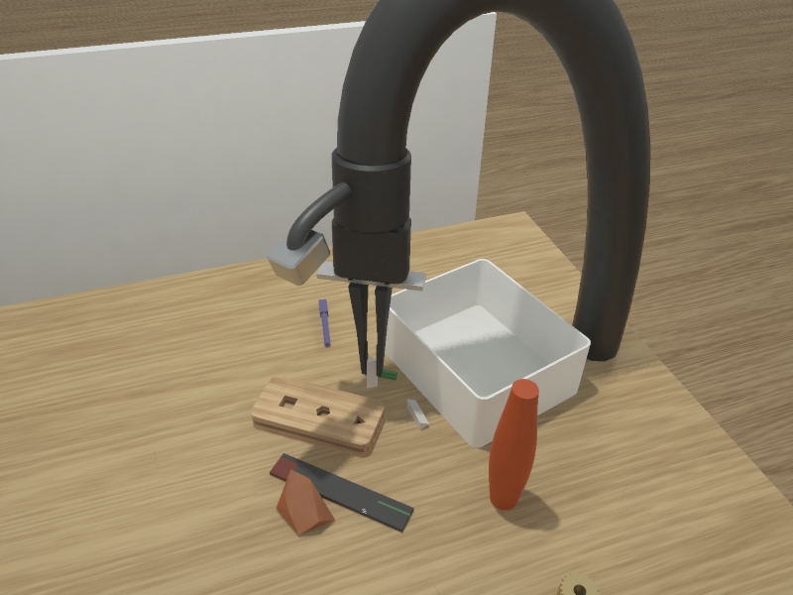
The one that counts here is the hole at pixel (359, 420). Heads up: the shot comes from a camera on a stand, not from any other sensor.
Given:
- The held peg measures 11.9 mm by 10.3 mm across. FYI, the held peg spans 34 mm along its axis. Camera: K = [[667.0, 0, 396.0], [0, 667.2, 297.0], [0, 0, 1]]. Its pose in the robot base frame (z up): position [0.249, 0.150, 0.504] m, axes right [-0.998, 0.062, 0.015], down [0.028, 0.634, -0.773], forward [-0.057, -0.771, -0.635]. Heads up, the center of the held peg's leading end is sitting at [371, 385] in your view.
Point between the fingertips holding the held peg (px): [372, 373]
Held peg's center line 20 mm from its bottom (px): [371, 370]
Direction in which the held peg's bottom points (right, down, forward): [-0.02, 0.83, 0.56]
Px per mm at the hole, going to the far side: 0.8
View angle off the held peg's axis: 48.2°
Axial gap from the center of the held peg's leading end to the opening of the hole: 9.7 mm
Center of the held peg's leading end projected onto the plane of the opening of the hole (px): [371, 391]
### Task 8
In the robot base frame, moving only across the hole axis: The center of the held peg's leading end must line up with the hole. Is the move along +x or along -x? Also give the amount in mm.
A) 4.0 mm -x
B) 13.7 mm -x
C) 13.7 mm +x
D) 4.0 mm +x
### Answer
C
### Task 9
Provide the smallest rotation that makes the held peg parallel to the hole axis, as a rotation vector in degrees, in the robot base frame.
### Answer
[-5, 0, 0]
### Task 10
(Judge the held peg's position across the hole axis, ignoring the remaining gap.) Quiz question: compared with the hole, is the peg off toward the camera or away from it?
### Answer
Away from it
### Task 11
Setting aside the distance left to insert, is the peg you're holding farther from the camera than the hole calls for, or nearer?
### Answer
Farther
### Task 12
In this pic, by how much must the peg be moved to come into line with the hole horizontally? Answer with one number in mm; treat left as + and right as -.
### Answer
+13.3 mm
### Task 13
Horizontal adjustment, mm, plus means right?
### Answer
-13.3 mm
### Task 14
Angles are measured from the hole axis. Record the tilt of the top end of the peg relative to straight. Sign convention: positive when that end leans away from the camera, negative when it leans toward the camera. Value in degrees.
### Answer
5.1°
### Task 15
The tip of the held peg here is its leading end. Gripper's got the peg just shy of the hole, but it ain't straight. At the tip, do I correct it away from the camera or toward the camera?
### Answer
Away
